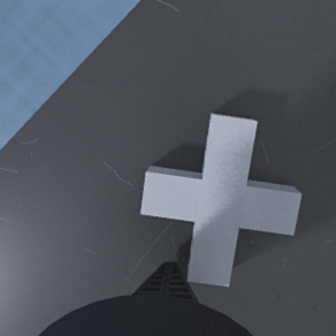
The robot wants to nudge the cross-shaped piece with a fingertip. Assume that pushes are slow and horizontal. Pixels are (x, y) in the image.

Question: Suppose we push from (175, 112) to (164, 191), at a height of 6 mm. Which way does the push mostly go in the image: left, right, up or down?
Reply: down

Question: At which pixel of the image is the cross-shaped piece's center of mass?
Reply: (220, 199)

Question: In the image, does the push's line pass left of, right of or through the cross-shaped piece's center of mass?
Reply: Left of it

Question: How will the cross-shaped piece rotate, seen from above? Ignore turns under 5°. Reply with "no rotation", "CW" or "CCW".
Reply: CCW
